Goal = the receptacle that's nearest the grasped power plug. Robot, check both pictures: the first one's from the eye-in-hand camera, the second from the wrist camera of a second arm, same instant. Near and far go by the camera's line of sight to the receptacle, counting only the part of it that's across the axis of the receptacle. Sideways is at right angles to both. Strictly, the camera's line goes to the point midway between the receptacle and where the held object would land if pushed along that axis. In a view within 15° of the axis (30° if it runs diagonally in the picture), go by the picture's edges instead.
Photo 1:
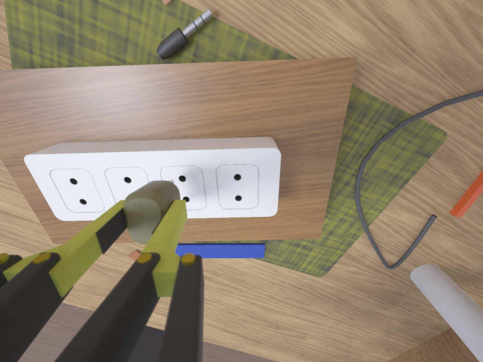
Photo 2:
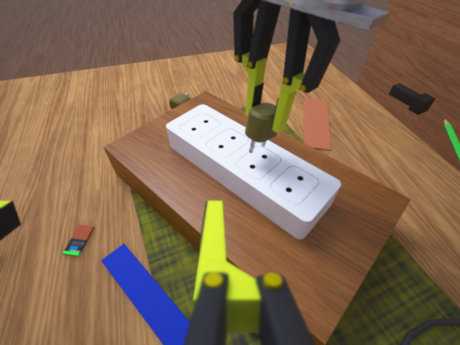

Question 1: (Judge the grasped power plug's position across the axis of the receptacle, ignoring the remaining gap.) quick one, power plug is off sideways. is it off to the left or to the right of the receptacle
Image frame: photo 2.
to the left
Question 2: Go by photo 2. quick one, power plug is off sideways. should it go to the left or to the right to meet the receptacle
to the right
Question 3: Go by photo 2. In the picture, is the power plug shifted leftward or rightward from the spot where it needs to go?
It's shifted leftward.
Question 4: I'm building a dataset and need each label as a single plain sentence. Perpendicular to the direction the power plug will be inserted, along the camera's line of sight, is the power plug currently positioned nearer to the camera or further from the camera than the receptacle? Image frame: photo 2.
It is positioned further from the camera.
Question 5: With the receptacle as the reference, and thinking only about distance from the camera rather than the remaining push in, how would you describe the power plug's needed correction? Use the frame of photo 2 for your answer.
Closer to the camera
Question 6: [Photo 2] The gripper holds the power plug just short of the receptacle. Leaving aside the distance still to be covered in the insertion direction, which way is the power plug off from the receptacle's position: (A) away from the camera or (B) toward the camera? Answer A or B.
A
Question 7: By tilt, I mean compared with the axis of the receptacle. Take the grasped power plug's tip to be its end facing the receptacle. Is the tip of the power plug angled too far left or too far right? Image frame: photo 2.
Too far left
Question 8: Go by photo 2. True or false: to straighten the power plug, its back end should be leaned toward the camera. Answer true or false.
true
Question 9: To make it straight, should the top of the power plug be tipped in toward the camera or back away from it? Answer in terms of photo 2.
It should be tipped 9.7 degrees in toward the camera.
